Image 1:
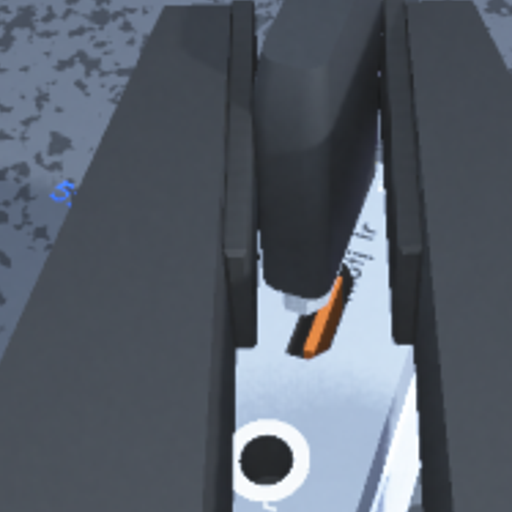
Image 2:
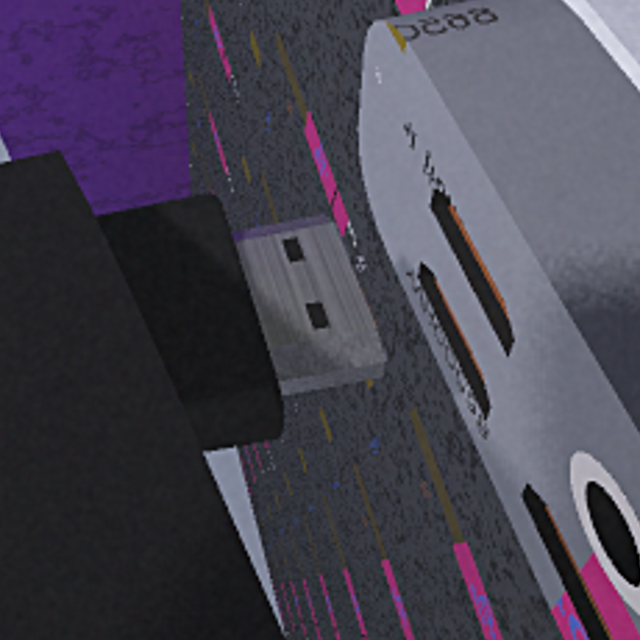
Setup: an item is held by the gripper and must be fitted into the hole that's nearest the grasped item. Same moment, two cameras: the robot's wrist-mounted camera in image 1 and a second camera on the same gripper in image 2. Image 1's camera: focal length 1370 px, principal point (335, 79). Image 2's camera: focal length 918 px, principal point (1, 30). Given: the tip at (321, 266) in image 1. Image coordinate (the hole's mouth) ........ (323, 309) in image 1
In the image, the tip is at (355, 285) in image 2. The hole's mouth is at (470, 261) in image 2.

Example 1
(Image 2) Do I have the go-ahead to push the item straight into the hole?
Yes. It's lined up and straight, so guide it straight in.
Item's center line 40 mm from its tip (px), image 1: (318, 36)
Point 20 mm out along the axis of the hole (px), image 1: (321, 215)
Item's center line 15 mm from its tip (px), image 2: (179, 319)
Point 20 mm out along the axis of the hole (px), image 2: (231, 308)
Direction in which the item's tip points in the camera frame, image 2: [0.97, -0.22, -0.09]
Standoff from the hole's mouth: 10 mm
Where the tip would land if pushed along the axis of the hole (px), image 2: (470, 263)
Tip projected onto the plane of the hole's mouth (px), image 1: (322, 309)
